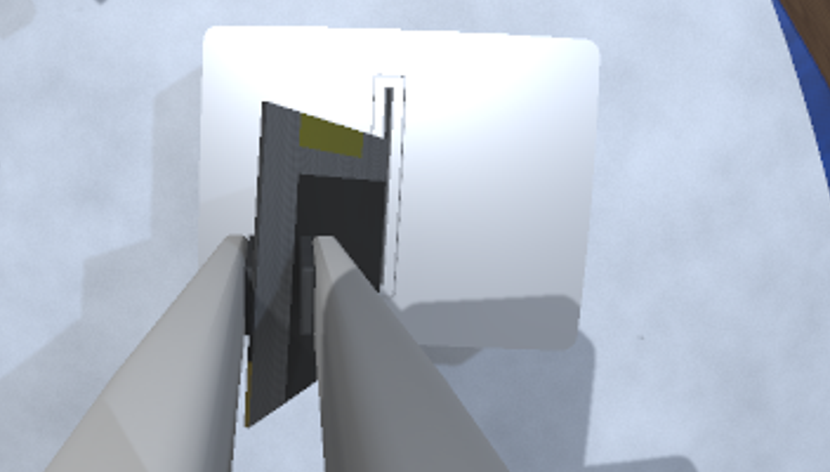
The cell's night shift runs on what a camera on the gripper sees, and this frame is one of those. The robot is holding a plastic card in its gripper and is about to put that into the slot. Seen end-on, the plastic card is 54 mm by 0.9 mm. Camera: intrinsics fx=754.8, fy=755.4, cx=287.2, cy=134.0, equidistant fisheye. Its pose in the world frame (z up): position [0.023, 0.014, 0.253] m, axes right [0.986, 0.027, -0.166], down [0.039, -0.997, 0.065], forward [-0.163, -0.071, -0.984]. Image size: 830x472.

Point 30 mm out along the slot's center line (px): (379, 206)

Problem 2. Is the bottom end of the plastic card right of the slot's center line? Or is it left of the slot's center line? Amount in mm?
Left, 1 mm

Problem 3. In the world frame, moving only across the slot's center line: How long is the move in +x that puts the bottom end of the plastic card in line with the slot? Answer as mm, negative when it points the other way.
0

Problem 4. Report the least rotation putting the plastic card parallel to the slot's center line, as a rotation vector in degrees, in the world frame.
[8, 12, 0]
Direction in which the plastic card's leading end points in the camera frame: [0.35, 0.08, 0.93]
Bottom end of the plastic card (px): (380, 240)
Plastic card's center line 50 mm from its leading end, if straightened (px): (369, 289)
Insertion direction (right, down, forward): [0.17, -0.07, 0.98]
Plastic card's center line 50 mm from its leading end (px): (323, 253)

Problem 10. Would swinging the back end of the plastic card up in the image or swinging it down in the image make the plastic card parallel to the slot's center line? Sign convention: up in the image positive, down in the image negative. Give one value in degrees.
-8

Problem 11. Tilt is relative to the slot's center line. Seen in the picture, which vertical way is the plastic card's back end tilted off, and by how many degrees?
Up, 8°

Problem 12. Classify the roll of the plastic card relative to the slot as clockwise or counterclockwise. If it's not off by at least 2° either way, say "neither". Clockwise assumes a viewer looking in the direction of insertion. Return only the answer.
neither

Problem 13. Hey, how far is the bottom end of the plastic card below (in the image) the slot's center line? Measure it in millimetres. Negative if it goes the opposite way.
+13

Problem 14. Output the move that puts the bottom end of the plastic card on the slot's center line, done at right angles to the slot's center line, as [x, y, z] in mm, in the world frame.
[0.2, 13.2, 0.0]
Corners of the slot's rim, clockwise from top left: (386, 91), (391, 92), (382, 281), (377, 281)
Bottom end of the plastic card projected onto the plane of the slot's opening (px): (381, 235)
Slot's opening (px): (384, 188)

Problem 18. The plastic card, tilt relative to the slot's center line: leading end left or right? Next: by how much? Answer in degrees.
Right, 11°

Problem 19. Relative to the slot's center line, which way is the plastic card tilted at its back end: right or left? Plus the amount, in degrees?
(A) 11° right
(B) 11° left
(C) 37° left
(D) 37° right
B

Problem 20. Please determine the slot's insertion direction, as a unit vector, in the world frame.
[0.00, 0.00, -1.00]

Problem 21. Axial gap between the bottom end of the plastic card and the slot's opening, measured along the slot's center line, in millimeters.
Can't tell exactly from nearly end-on: roughly 0 to 21 mm. A look from the side would settle it.
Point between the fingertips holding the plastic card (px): (280, 265)
